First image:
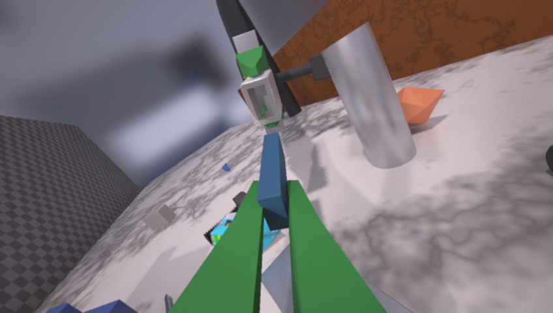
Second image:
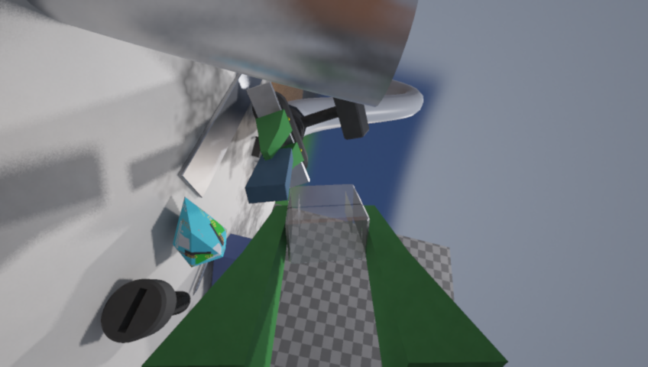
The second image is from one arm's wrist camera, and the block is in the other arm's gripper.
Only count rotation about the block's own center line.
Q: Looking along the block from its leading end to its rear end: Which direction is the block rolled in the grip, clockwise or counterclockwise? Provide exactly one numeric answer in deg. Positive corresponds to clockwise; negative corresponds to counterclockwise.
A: +14.1
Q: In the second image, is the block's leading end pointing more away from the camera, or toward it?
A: toward
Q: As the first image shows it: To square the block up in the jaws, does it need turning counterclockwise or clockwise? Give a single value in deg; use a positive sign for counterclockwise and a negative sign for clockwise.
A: -14.1
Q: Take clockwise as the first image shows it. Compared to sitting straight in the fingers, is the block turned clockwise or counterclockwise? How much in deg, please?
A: counterclockwise, 14.1 deg
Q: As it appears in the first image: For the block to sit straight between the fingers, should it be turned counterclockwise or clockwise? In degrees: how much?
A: clockwise, 14.1 deg
